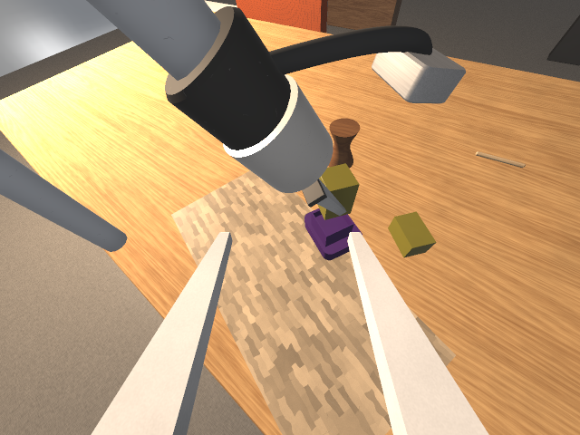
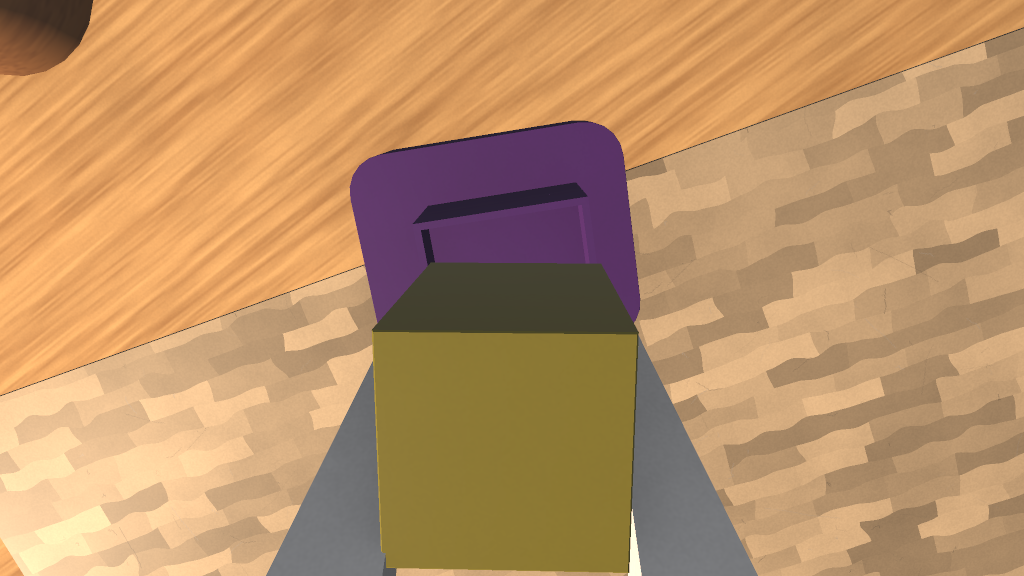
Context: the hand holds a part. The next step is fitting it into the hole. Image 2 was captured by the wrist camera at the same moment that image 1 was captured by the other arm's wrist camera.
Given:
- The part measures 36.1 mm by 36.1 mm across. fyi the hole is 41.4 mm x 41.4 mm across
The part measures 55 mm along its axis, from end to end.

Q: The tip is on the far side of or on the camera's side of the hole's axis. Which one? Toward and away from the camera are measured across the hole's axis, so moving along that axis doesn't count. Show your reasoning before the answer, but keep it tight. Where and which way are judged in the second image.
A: The second image: tip at (515, 344), hole at (513, 295)
The first image: tip at (332, 206), hole at (332, 218)
Let g be the gap along the axis, d the offset away from the second image's camera, and s the offset to the right in the second image
s ≈ 0.3 mm
In the second image it looks 10.7 mm out along the axis: 0.26 g + 0.96 d = 10.7
In the first image it looks 15.9 mm out along the axis: 0.53 g - 0.41 d - 0.74 s = 15.9
Solving: g = 32.3 mm, d = 2.4 mm
Final answer: far side
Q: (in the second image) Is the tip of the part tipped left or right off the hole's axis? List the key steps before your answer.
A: Tip at (515, 344)
50 mm back along its center line: (506, 440)
If it were straight, that would be at (517, 456)
The difference has a component of 11.0 px left
At about 6.77 px/mm, that's 11.0 / 6.77 = 1.6 mm
Its tail end leans asin(1.6 / 50) = 2° that way, so its tip points right
Final answer: right
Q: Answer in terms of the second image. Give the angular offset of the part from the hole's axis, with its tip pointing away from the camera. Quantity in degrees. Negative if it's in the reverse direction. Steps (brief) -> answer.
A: If it were straight, the part would be seen about 19° from end-on
It's seen about 16° from end-on
Its tail end leans 19 - 16 = 3° towards the camera, so its tip points away from the camera
Final answer: 3
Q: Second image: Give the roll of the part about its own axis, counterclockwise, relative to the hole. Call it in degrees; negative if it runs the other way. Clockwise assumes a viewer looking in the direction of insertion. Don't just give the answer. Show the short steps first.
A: Across its tip, its midline runs from (432, 343) to (598, 345)
Matched to the hole, that would run from (434, 356) to (598, 332)
So it's rolled about 9° clockwise
Final answer: -9
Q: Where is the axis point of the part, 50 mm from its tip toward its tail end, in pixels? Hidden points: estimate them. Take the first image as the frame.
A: (337, 180)
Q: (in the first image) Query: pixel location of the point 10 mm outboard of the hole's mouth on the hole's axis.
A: (332, 214)
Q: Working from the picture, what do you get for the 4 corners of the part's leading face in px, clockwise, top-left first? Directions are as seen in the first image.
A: (315, 199), (339, 193), (350, 213), (324, 220)
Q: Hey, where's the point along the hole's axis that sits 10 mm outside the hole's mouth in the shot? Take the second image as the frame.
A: (513, 305)
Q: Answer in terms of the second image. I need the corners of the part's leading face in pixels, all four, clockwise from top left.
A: (431, 262), (601, 263), (596, 423), (434, 421)
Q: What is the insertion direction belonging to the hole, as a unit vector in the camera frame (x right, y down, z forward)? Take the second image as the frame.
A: [0.00, -0.25, 0.97]
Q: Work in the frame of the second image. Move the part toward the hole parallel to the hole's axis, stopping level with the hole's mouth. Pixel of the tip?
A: (514, 304)
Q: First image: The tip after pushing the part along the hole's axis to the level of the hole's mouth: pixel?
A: (330, 218)
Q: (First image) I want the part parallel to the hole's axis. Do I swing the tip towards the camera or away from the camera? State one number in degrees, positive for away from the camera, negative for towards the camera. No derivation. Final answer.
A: 3
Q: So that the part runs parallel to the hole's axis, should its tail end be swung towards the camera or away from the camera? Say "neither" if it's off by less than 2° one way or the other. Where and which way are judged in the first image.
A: towards
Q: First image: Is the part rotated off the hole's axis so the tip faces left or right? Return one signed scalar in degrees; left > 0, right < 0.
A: 2
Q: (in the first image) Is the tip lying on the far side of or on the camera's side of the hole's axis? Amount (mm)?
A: camera's side, 1.4 mm
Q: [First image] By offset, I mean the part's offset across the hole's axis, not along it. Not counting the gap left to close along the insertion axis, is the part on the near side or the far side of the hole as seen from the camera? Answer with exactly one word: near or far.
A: near
